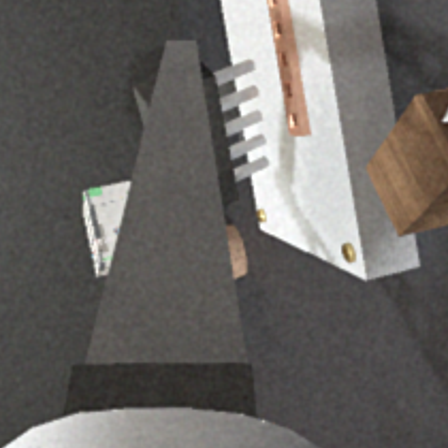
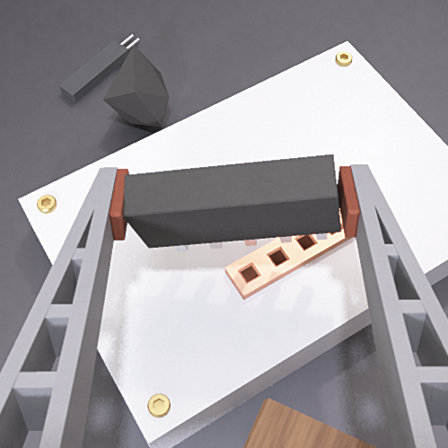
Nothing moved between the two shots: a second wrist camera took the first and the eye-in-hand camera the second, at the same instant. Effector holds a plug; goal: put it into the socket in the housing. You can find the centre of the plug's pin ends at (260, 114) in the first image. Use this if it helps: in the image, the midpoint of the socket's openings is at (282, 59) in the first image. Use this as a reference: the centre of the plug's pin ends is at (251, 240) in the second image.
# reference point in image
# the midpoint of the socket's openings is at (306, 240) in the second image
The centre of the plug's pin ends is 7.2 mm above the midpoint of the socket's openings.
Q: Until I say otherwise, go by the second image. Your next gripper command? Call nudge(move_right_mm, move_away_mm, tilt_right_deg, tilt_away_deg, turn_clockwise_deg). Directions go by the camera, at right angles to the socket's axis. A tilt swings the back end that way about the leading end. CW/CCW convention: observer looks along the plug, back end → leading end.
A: nudge(12.7, 5.5, 9, 8, -31)
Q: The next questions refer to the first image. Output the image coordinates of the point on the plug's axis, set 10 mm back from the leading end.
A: (227, 129)
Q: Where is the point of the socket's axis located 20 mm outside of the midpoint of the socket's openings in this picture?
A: (209, 72)
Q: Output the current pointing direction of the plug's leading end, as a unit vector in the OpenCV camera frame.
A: [0.90, -0.38, 0.21]
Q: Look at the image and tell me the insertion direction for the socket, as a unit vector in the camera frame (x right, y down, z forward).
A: [0.96, -0.18, 0.21]
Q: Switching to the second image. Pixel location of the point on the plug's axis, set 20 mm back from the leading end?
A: (236, 205)
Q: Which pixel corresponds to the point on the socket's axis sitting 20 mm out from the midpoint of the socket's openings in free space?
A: (313, 197)
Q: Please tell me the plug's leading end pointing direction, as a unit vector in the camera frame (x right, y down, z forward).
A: [0.17, 0.41, 0.89]
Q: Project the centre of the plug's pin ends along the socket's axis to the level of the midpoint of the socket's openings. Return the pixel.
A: (250, 255)
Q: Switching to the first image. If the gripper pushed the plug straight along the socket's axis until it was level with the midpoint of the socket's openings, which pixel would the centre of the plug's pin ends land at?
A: (285, 110)
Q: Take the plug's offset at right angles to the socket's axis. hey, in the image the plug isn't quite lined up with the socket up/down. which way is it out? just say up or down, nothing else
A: down
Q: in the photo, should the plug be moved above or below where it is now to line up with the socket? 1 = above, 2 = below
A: 1
